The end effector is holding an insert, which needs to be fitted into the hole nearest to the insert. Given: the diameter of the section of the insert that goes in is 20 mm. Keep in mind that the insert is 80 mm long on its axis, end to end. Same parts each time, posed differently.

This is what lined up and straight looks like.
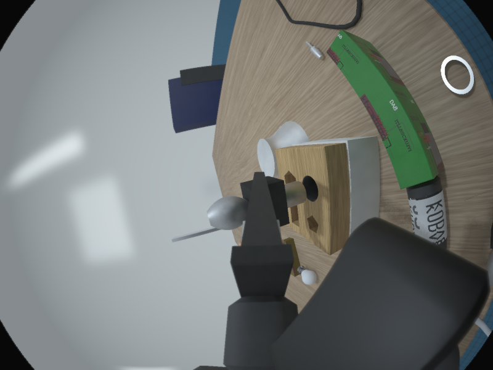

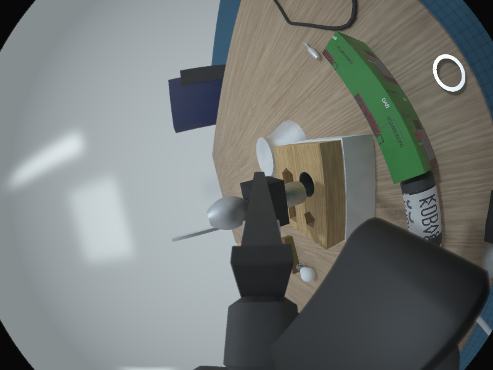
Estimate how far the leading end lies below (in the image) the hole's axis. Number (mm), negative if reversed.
4.6
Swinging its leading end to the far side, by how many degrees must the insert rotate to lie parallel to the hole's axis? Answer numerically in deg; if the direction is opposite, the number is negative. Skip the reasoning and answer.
0
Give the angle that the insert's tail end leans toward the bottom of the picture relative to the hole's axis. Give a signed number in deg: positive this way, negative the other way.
0
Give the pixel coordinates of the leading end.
[300, 191]

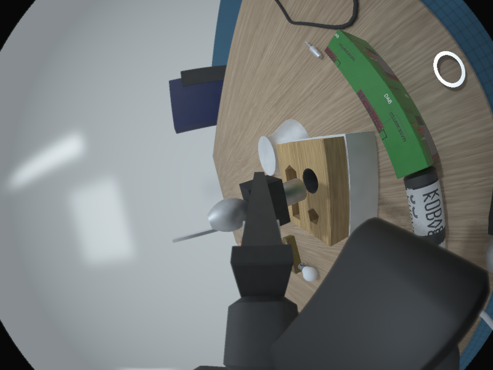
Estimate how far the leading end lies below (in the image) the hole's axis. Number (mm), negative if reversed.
4.3
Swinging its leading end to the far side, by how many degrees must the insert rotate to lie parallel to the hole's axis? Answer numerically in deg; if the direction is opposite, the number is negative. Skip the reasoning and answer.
2
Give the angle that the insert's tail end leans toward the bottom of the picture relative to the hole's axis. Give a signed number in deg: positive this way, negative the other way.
4
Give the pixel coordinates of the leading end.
[300, 188]

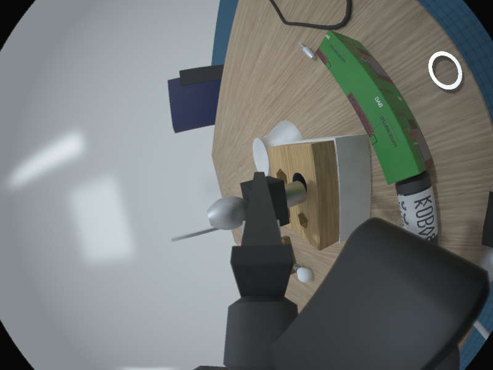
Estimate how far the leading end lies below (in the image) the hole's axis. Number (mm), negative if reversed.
5.8
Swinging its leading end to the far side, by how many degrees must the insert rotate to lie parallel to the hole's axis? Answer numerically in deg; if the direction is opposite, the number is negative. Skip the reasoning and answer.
0
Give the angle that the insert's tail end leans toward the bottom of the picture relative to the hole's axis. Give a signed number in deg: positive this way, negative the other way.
0
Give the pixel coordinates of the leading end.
[300, 191]

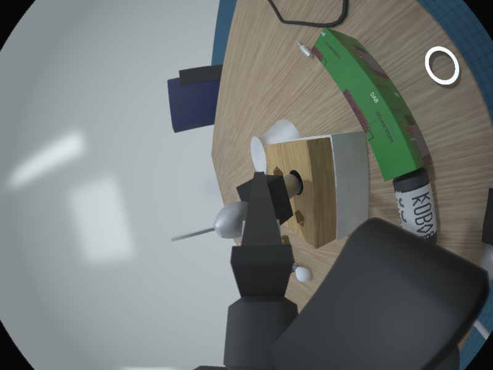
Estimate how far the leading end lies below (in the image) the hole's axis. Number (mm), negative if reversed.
0.3
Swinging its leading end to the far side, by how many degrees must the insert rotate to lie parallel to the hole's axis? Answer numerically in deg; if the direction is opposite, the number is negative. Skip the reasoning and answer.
-14
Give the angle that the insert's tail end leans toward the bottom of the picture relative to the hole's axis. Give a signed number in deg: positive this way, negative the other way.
13
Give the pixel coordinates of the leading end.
[292, 183]

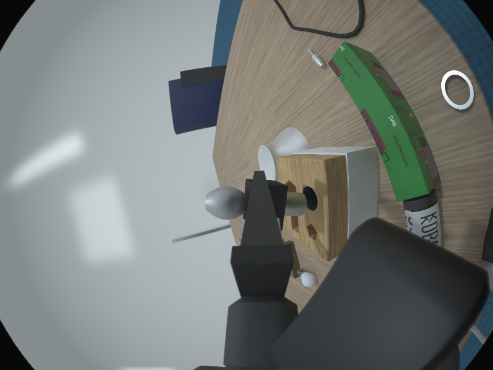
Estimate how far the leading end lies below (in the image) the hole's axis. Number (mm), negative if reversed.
2.3
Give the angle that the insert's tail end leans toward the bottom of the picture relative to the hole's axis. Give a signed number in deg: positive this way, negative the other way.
-17
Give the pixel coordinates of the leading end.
[301, 204]
